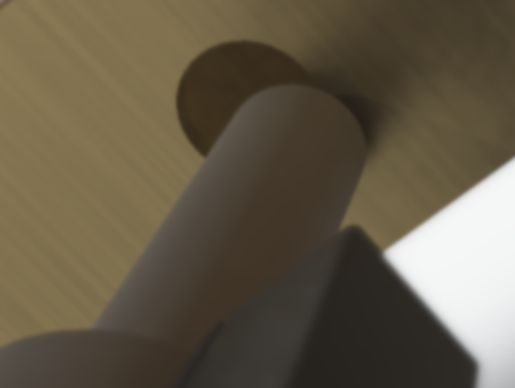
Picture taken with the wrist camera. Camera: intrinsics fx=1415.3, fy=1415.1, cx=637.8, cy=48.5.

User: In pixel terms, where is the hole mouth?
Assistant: [249, 109]
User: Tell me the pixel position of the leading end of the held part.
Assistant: [297, 148]
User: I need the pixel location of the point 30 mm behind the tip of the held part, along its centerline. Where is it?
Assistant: [204, 321]
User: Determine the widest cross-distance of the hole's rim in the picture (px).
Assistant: 150 px
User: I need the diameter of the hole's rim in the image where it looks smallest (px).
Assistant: 132 px
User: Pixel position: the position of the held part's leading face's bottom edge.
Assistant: [302, 210]
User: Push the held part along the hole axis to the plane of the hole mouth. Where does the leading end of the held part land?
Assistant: [302, 140]
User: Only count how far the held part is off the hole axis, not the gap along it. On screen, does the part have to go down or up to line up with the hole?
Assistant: Up
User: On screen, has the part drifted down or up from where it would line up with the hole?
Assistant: Down
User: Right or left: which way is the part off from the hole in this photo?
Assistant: It's off to the right.
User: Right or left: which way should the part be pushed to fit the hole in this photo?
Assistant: It should be pushed to the left.
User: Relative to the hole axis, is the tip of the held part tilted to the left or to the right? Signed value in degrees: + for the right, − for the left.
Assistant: -1.6
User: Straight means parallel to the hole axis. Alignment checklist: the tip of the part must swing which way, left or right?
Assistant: right
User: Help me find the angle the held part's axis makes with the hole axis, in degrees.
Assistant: 1.7°
